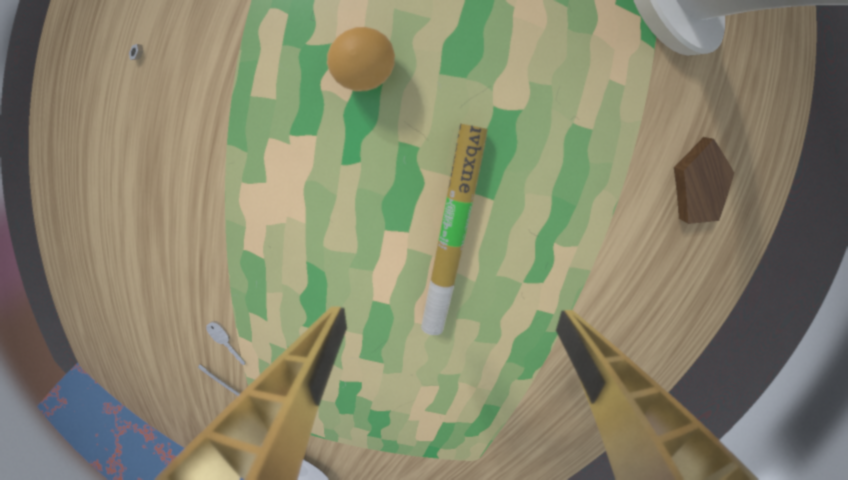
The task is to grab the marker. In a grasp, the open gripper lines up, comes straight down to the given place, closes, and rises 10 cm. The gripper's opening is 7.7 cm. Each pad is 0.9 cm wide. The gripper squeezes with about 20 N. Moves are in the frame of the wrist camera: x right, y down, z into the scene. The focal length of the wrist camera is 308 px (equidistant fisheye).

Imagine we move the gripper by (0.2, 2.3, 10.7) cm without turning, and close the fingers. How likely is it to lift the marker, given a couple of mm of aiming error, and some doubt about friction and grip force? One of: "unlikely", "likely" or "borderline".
borderline

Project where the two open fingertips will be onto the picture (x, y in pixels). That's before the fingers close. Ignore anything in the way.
(387, 311) and (496, 313)
